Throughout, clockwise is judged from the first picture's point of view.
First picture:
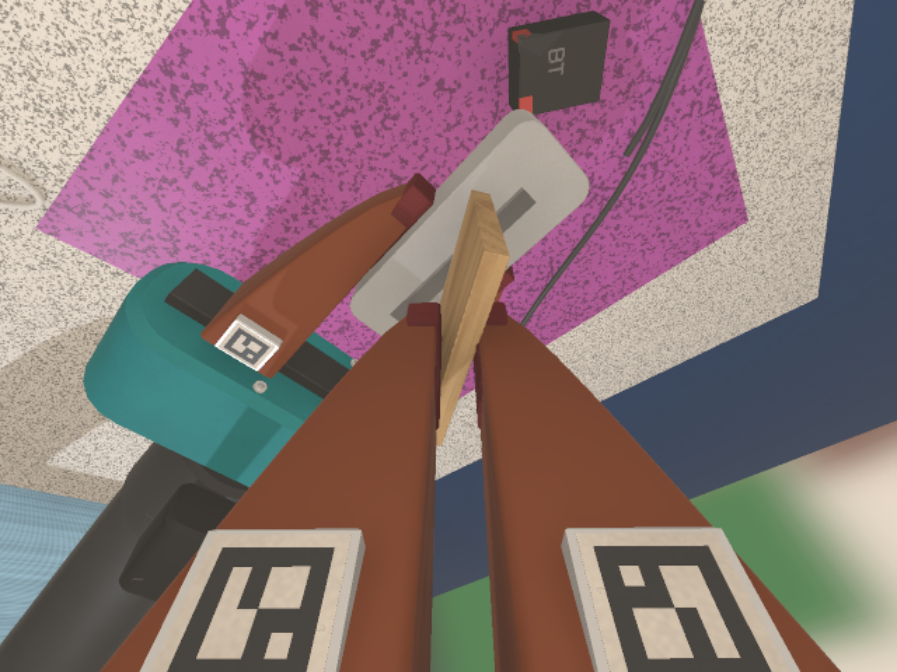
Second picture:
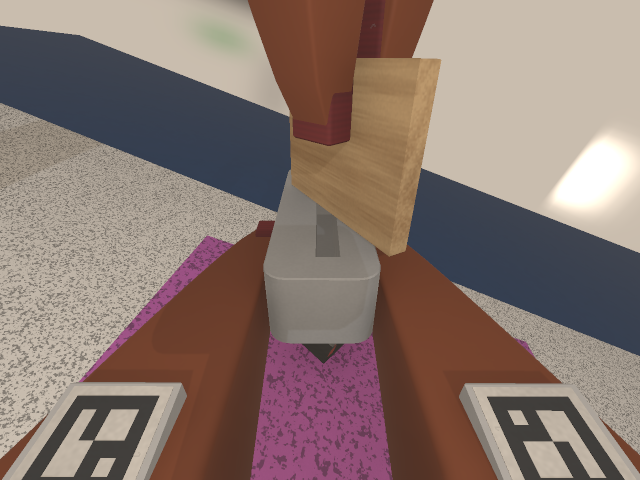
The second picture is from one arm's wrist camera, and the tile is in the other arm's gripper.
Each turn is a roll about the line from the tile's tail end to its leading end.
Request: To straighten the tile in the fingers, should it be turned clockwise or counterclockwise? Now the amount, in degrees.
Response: 15° counterclockwise
